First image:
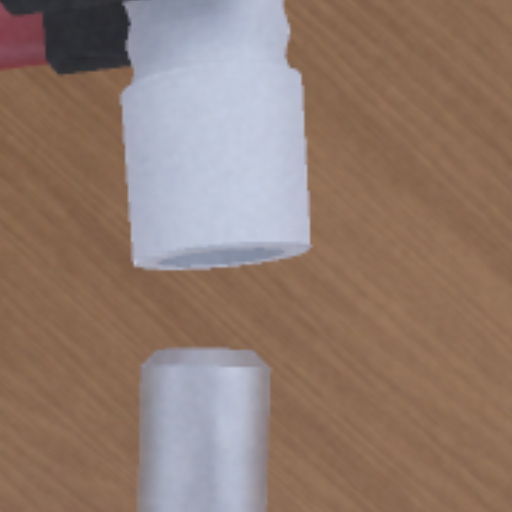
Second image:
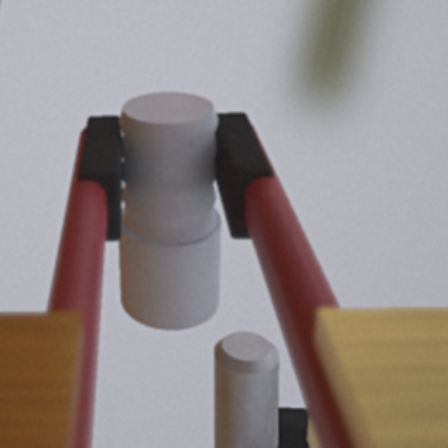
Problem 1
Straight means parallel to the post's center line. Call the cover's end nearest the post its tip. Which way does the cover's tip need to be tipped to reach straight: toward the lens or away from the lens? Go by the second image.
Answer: Toward the lens, by 5.1°.
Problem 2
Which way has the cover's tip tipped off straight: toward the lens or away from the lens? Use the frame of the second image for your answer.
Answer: Away from the lens, by 5.1°.
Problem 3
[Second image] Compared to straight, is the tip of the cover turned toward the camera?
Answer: No
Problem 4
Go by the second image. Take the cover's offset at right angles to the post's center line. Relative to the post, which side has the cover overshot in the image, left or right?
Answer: Left
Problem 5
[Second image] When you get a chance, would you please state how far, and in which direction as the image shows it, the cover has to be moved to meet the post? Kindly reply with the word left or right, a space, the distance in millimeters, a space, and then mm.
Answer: right 16.3 mm
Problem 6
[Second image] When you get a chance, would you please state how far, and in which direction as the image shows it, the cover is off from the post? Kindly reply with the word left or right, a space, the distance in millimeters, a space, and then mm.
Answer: left 16.3 mm
